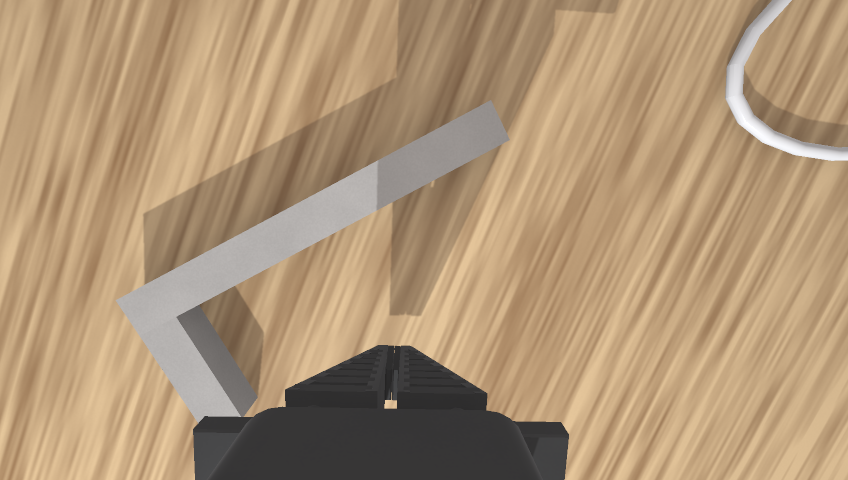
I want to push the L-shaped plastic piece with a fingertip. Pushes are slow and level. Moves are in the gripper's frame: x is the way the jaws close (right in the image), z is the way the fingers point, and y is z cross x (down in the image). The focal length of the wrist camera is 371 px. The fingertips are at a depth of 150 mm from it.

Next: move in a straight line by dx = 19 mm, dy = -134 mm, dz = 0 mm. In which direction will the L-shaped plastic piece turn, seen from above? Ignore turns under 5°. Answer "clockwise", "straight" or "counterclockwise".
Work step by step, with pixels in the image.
The push goes from (394, 359) to (460, 9).
In the image, it goes mostly up.
The center of mass is at (289, 254).
The push's line passes right of the center of mass.
Pushing up, right of the center of mass, turns it counterclockwise.
Answer: counterclockwise
